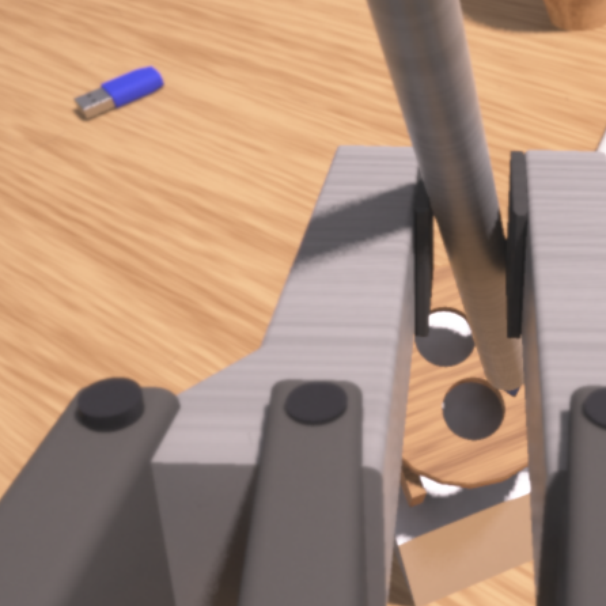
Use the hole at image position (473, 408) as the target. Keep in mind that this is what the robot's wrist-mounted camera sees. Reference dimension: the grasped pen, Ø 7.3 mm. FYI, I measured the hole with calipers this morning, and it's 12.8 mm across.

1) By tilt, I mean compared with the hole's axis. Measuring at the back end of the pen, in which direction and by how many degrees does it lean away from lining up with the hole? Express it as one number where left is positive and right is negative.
+12°

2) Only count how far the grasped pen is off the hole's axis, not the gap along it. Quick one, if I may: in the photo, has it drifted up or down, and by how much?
Down, 5.0 mm

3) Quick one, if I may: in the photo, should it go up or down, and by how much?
Up, 5.0 mm

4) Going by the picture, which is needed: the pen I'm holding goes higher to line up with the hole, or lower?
higher

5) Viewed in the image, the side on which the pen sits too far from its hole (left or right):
Right

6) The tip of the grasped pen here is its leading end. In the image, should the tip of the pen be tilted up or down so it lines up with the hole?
up

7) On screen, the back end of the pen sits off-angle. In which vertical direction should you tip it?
Down

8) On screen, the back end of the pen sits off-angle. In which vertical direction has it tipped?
Up
